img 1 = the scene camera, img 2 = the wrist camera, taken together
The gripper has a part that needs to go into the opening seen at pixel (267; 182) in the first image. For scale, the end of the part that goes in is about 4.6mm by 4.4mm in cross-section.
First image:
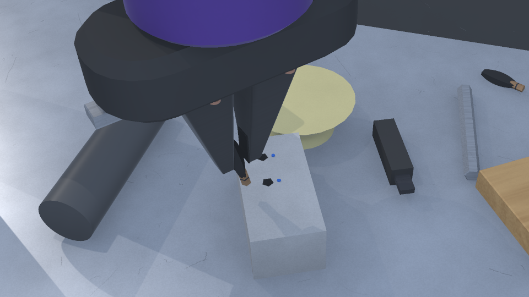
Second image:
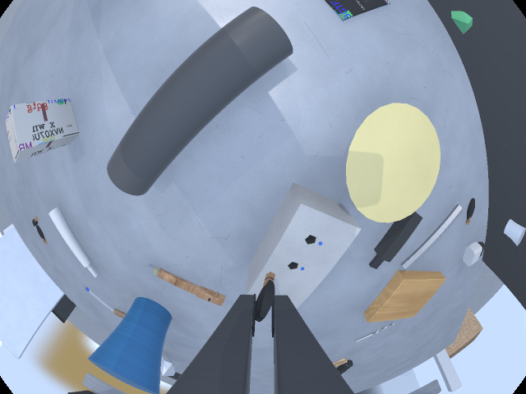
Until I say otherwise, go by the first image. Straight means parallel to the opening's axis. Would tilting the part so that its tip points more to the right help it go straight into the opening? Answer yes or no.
no

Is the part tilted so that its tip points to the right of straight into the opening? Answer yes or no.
yes

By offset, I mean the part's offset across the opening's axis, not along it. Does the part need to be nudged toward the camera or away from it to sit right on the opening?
Away from it

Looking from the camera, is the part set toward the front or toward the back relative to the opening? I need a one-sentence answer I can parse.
It is set toward the front.

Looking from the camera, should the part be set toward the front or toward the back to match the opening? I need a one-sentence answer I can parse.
It should be set toward the back.

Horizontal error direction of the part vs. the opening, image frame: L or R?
L

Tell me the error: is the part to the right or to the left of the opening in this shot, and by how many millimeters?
To the left, 11 millimeters

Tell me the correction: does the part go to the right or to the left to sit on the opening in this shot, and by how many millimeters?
To the right, 11 millimeters
